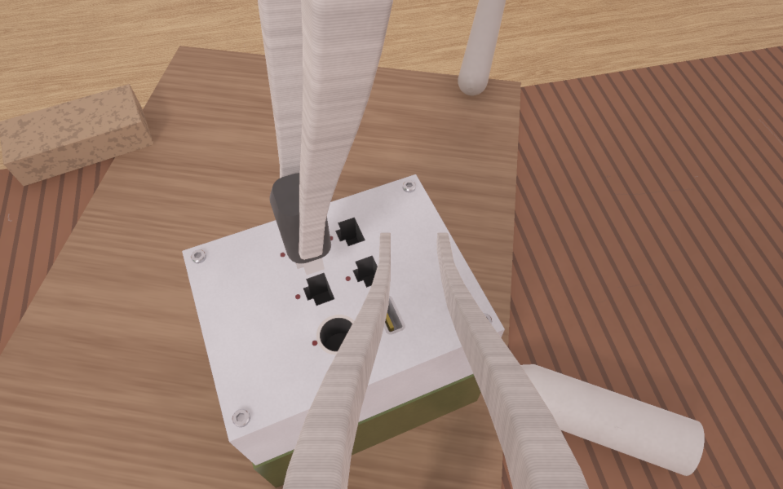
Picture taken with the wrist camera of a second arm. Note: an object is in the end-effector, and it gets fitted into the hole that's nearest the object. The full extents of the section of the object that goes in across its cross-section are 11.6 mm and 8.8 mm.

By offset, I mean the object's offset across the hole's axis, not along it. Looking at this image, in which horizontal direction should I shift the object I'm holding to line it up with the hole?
To the right.

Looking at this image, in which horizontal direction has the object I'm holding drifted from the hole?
To the left.

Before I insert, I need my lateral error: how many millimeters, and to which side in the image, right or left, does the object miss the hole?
0.7 mm, left

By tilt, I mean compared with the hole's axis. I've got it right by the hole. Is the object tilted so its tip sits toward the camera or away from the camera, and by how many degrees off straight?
Tip away from the camera, 6°

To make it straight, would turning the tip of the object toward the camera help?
Yes

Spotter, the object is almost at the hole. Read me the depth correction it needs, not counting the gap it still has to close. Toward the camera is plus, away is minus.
+5.0 mm

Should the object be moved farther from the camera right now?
No
